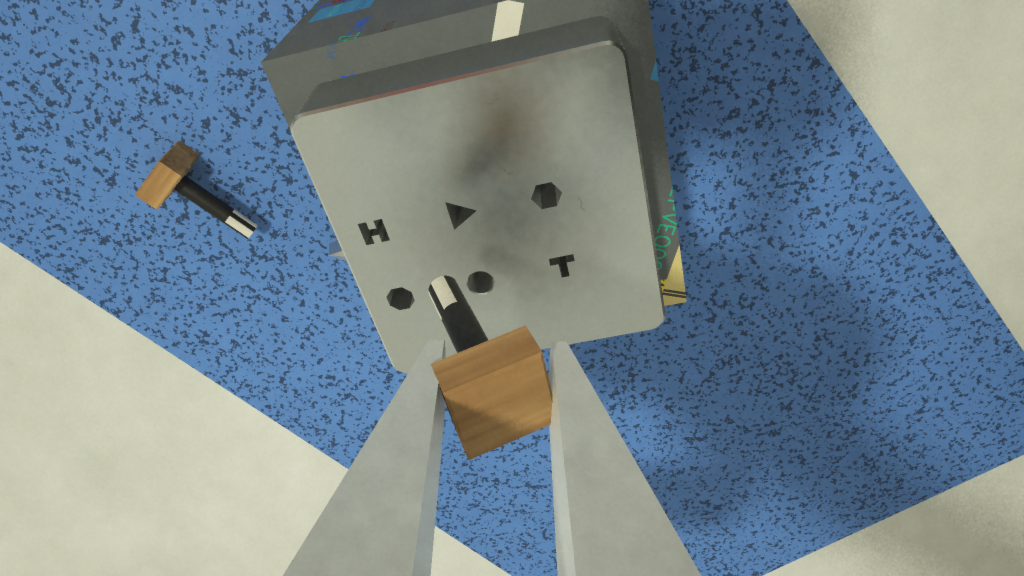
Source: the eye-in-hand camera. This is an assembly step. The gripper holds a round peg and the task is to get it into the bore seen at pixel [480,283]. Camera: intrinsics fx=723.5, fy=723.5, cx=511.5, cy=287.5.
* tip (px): (443, 288)
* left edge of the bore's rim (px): (467, 281)
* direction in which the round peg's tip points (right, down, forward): [-0.35, -0.53, 0.77]
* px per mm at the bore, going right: 4.1
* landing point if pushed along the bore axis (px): (453, 218)
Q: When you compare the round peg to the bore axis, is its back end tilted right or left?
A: right
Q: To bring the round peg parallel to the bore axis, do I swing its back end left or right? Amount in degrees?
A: left, 20°
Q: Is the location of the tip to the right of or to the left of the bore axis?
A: left
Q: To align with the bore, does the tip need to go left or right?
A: right
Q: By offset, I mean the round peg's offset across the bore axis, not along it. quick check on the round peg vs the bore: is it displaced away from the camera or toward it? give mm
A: toward the camera, 17.1 mm
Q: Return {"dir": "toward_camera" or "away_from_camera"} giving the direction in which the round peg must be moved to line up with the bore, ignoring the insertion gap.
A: {"dir": "away_from_camera"}
